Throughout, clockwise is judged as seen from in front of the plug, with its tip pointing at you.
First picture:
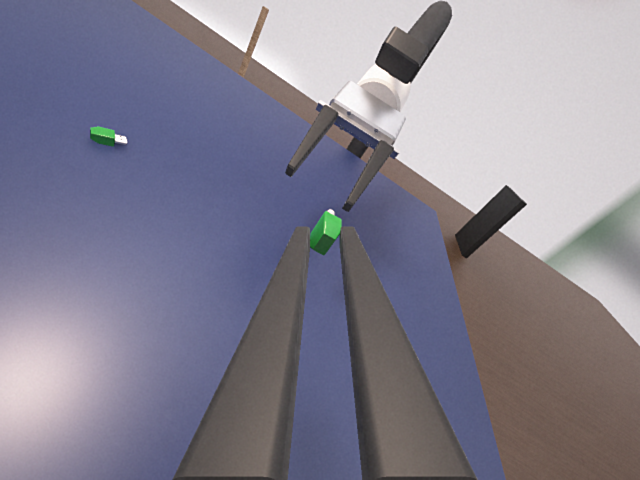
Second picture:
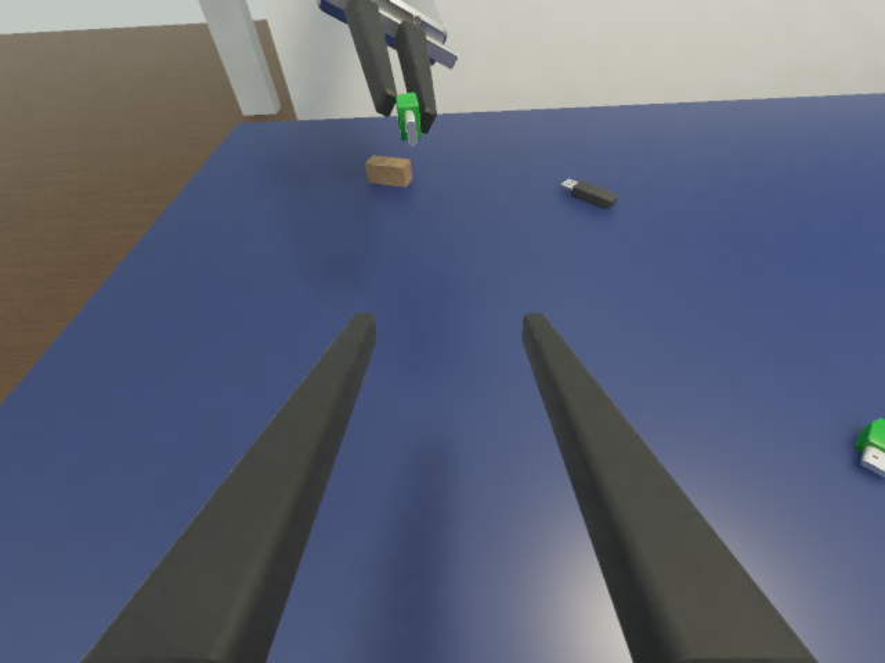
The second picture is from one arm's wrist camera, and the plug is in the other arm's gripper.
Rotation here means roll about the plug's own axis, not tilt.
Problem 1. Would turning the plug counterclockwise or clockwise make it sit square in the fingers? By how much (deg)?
31° clockwise
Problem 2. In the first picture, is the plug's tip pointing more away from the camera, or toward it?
away
